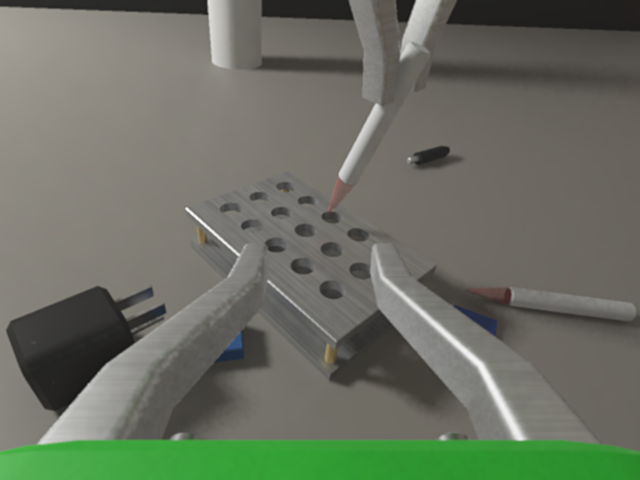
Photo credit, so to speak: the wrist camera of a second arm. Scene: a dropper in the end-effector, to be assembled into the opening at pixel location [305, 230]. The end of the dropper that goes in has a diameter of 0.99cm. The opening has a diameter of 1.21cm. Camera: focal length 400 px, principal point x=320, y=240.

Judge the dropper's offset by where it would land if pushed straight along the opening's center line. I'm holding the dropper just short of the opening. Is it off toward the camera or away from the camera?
It's off away from the camera.

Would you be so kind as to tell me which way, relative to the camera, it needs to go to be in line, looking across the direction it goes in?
Toward the camera

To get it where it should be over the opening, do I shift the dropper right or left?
left

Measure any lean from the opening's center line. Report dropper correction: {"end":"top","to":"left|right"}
{"end":"top","to":"left"}

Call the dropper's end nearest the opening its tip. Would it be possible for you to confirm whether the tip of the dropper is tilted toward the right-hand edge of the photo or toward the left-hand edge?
It is tilted toward the left-hand edge.

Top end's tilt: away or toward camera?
toward
